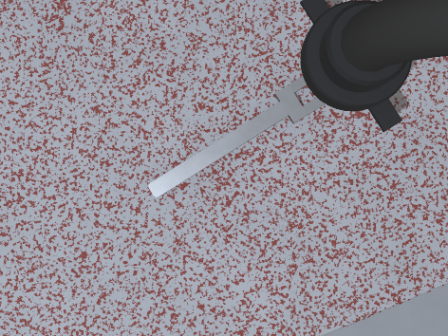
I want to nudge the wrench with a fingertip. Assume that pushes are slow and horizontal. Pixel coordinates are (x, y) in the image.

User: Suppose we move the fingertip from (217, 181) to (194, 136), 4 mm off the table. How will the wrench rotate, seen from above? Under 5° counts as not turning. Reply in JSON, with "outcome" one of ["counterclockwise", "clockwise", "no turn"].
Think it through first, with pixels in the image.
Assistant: In the image, it goes mostly up.
The center of mass is at (241, 135).
The push's line passes left of the center of mass.
Pushing up, left of the center of mass, turns it clockwise.
Answer: {"outcome": "clockwise"}
